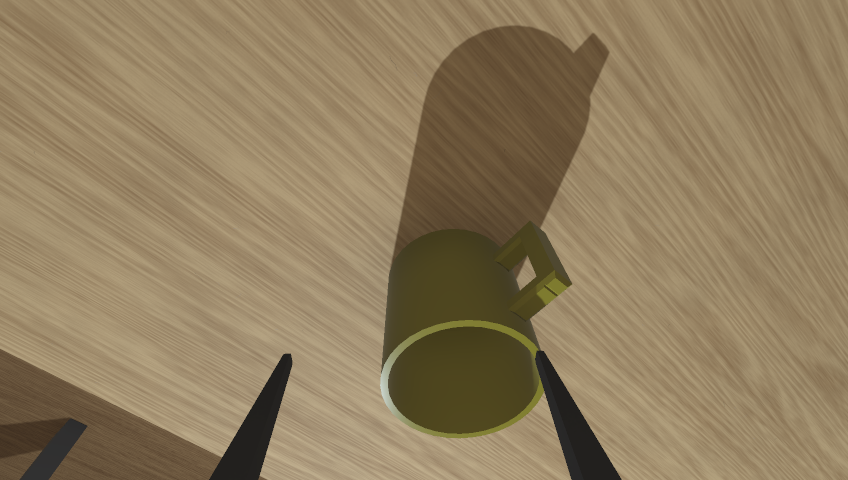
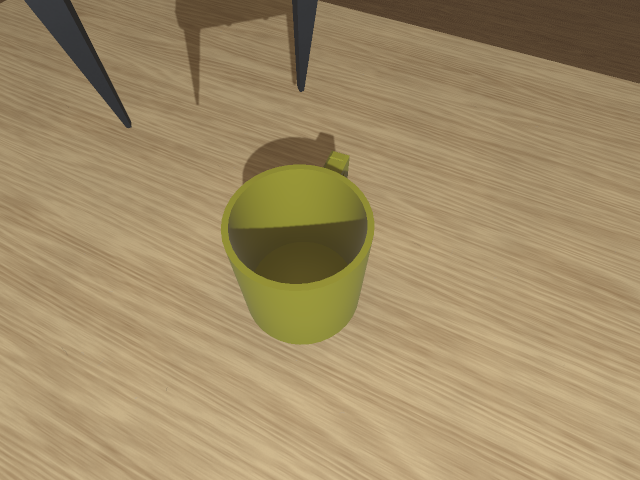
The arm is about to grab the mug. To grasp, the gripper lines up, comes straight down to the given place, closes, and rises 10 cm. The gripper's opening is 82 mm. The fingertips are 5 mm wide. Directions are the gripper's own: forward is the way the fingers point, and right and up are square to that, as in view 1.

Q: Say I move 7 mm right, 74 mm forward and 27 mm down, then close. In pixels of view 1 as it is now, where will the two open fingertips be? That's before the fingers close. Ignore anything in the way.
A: (347, 290) and (507, 288)

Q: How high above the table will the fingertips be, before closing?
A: 42 mm

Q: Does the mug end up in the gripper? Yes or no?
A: No

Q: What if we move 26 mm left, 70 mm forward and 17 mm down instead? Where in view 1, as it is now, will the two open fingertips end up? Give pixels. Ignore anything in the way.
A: (277, 280) and (444, 279)

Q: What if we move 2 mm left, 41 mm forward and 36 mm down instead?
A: (318, 349) and (498, 347)
